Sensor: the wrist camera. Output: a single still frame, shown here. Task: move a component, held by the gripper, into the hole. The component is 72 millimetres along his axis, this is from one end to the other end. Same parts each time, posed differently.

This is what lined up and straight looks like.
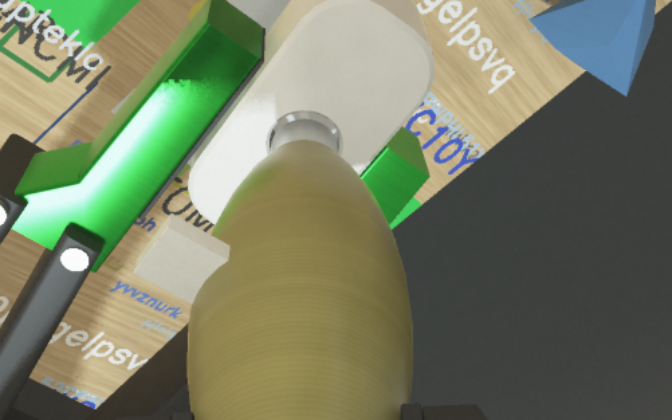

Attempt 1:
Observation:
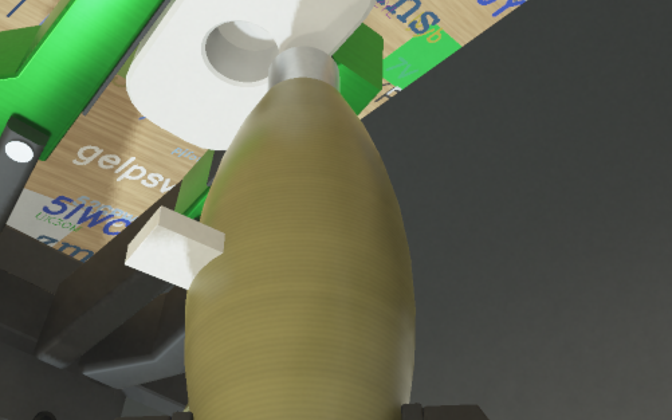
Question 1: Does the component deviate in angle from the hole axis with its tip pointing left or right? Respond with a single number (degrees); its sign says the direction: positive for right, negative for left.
-6
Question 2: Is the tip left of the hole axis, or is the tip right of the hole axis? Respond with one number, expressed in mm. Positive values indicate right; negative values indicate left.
+9.5
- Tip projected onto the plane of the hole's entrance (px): [305, 65]
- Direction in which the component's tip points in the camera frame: [-0.02, -0.72, 0.69]

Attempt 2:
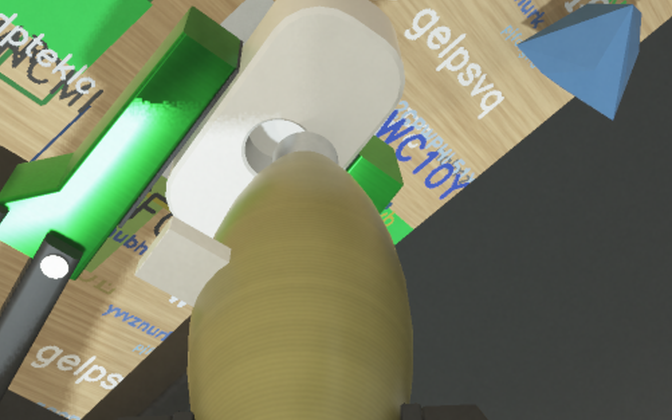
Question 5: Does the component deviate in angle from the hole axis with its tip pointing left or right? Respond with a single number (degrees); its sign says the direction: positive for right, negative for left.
0
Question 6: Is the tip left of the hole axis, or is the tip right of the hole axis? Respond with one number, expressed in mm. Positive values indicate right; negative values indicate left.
+4.2
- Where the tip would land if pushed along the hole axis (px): [305, 151]
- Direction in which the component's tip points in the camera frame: [-0.02, -0.51, 0.86]

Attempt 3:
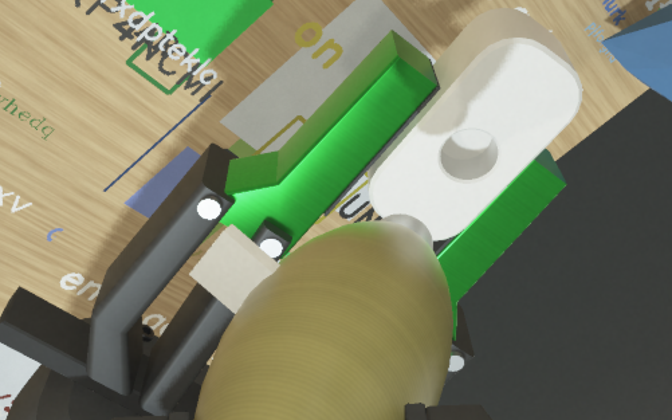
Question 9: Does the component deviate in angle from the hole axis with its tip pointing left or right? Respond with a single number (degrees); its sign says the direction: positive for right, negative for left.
+11
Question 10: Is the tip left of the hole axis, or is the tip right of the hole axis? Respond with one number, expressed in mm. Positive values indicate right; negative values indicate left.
-14.2
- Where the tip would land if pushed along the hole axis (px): [393, 154]
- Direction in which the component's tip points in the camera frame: [0.25, -0.28, 0.92]
